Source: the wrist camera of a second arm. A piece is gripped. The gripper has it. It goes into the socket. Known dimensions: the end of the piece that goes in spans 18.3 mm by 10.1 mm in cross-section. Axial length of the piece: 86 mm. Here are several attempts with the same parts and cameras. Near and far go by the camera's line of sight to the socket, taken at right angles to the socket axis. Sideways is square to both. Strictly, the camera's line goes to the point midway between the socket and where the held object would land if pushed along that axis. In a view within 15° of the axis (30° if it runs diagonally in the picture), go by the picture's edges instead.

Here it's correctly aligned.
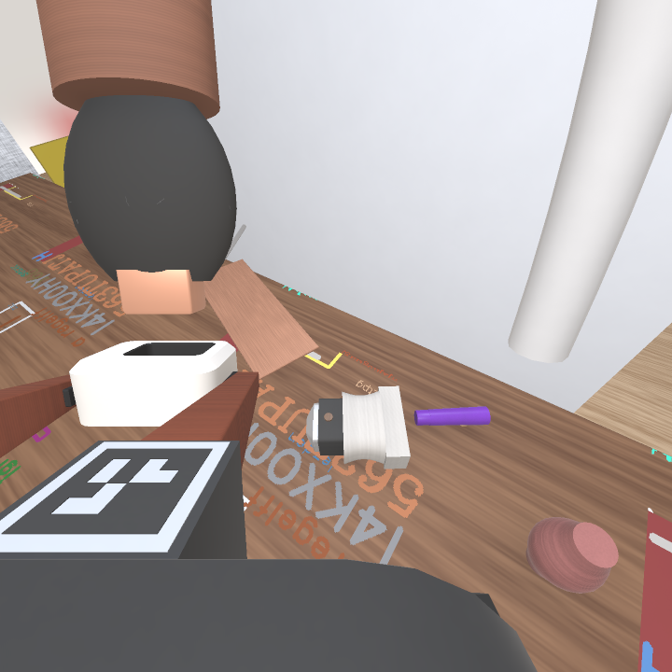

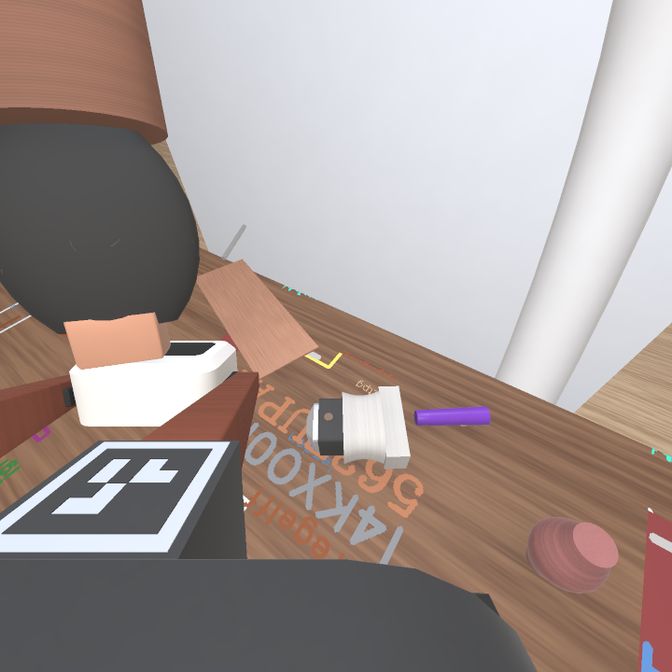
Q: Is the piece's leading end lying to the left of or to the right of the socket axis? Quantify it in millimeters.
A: 10.3 mm left
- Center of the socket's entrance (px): (171, 348)

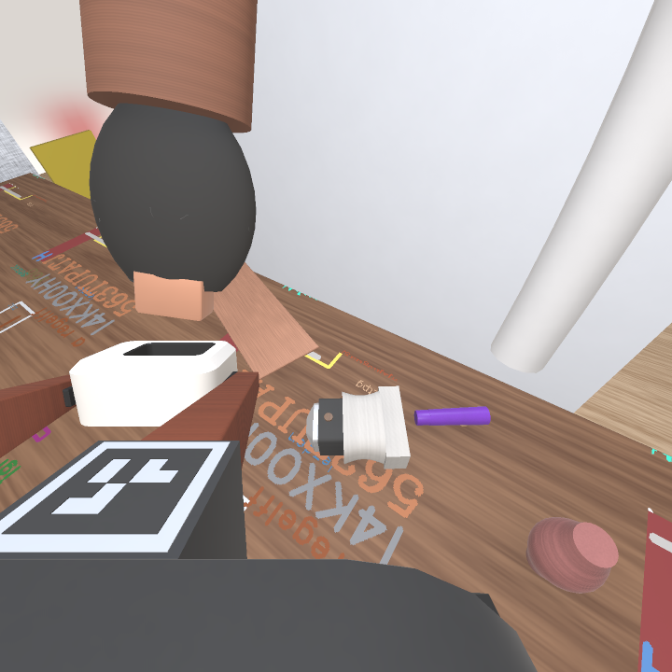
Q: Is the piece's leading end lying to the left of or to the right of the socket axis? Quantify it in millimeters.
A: 2.4 mm right
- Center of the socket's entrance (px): (171, 348)

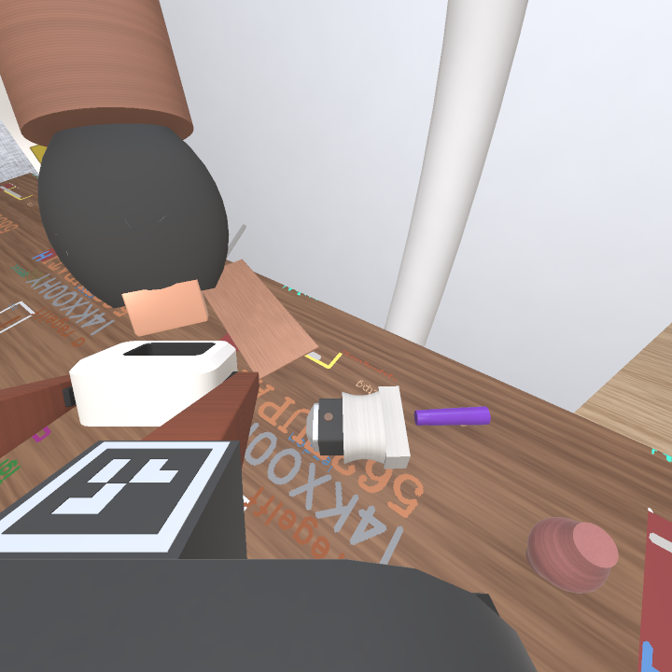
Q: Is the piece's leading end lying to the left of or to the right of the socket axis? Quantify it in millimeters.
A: 1.7 mm right
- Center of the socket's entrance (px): (171, 348)

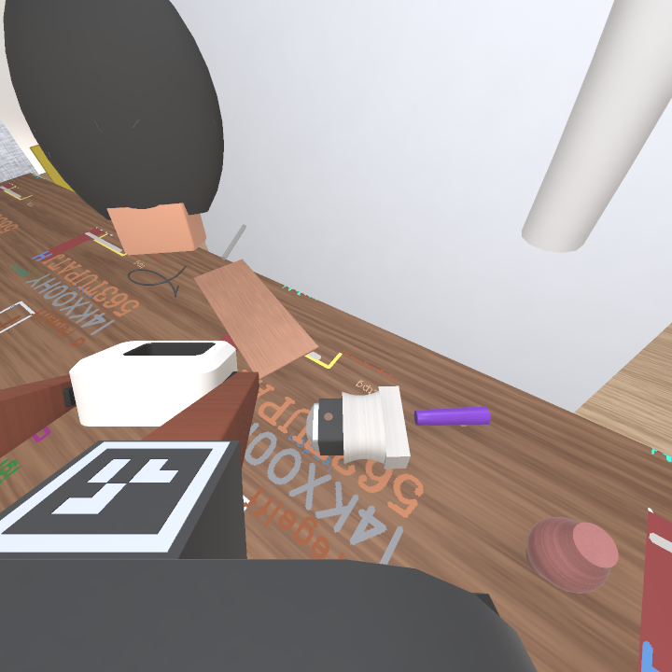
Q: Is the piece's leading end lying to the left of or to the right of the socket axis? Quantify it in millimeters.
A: 2.3 mm right
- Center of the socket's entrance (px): (171, 348)

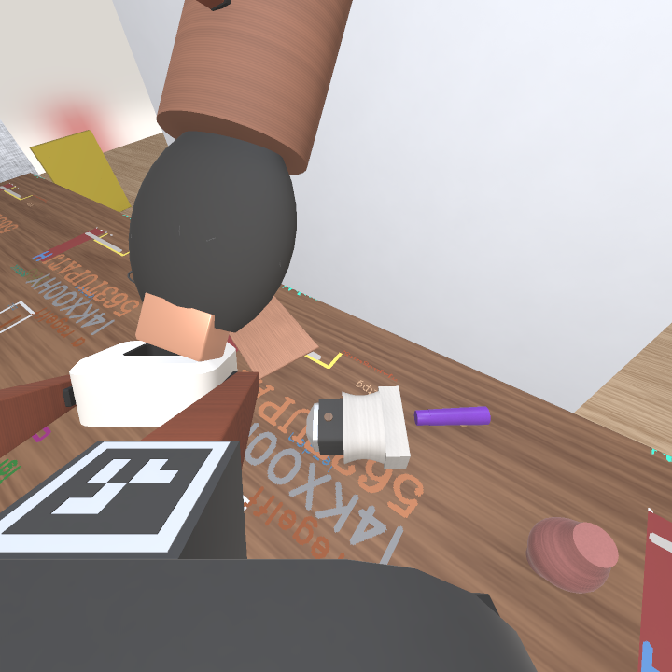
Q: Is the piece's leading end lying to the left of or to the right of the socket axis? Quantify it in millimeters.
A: 2.0 mm right
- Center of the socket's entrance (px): (171, 348)

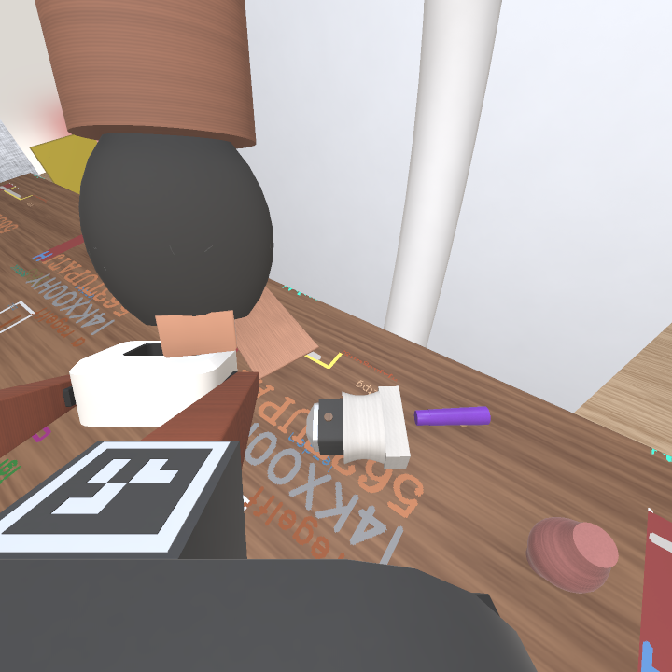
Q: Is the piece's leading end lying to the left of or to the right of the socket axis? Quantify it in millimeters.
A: 8.0 mm right
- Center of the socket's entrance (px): (171, 348)

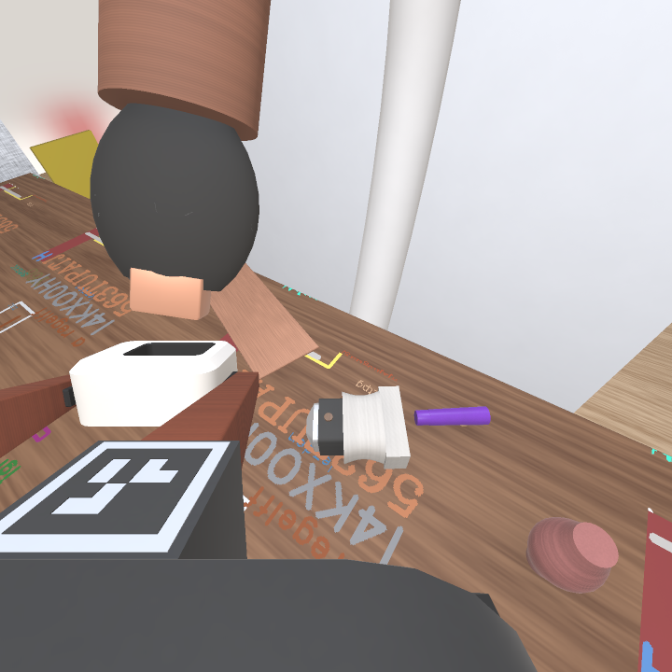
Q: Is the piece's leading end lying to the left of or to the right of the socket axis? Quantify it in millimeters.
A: 1.1 mm right
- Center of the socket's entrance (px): (171, 348)
